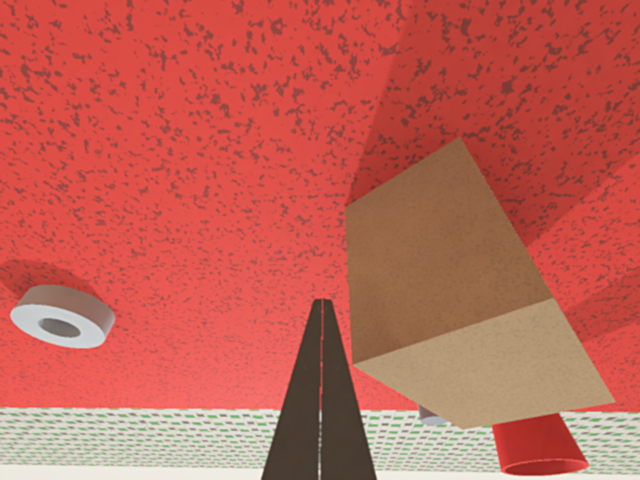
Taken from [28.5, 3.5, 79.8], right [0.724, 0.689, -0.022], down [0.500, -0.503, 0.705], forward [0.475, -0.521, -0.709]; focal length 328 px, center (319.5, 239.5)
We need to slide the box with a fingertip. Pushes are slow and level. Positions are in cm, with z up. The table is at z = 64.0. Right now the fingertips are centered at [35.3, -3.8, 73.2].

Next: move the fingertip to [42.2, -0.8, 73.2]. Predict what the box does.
It slides, and turns clockwise by about 15° (seen from above).

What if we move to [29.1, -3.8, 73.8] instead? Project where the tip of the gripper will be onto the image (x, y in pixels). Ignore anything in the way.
[143, 229]

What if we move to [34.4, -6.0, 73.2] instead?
[263, 321]

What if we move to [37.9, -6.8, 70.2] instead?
[318, 301]

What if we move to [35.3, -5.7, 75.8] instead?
[280, 397]
